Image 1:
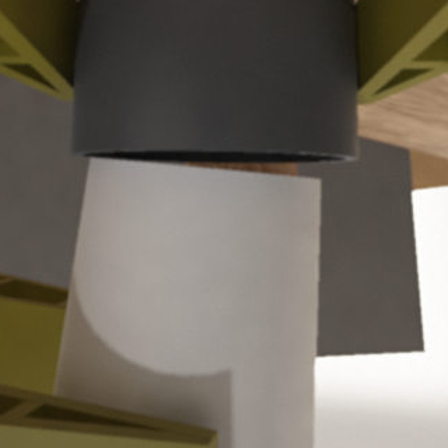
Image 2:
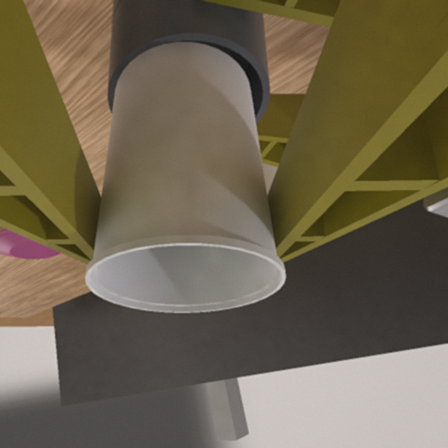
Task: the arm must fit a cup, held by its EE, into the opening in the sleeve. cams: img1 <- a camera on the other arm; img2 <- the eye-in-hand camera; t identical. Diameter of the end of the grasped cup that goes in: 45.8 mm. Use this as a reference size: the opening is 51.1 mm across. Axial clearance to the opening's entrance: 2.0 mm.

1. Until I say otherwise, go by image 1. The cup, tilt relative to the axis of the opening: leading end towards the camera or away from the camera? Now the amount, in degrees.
1 deg towards

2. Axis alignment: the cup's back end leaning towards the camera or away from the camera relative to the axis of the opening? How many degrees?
1 deg away

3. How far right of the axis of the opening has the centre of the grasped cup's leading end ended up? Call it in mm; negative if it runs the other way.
-1.7

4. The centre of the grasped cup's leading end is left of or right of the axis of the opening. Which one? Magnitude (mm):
1.7 mm left

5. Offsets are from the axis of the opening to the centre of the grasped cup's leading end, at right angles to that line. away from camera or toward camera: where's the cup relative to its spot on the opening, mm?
away from camera, 2.6 mm

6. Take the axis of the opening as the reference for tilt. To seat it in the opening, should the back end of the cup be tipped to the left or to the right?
right

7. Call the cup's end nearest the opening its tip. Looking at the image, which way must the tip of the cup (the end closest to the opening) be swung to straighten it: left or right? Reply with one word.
left
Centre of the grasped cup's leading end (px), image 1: (205, 168)
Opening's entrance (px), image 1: (213, 158)
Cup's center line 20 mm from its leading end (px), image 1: (195, 270)
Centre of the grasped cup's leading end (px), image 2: (182, 104)
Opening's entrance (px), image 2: (188, 104)
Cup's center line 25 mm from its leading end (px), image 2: (183, 165)
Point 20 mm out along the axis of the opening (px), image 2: (189, 154)
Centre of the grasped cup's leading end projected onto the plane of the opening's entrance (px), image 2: (182, 100)
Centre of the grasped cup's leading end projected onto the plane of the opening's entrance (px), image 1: (205, 158)
